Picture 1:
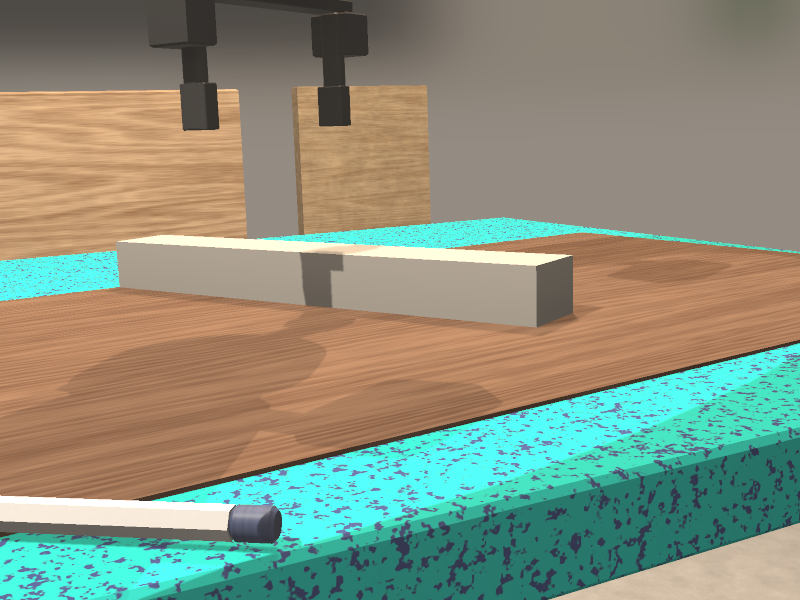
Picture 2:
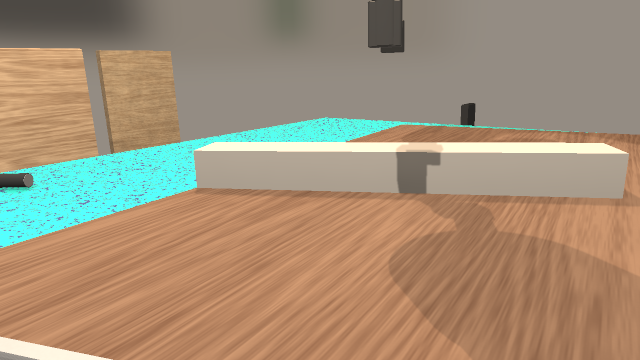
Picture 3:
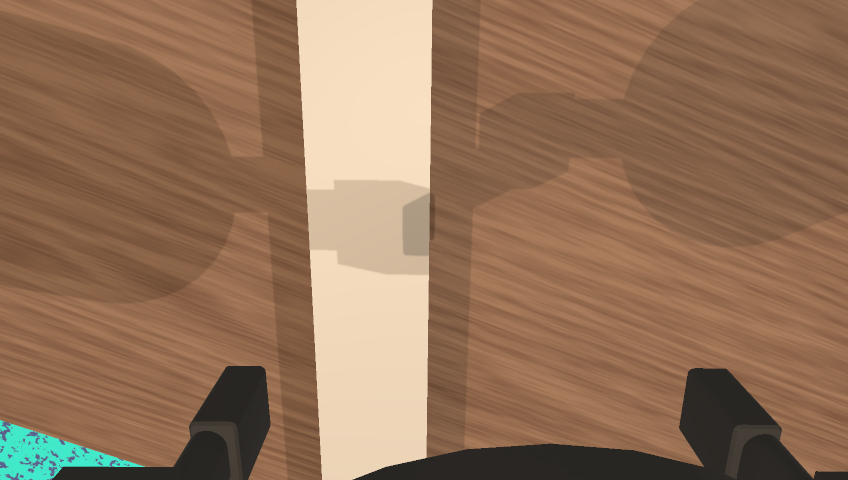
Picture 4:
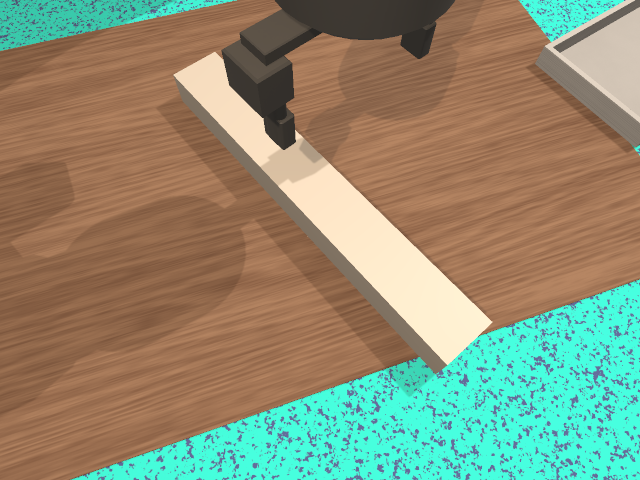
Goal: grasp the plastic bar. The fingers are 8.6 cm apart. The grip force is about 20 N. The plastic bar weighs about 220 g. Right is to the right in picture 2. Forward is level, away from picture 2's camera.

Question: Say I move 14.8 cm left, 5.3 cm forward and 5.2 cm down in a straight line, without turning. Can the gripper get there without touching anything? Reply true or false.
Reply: true
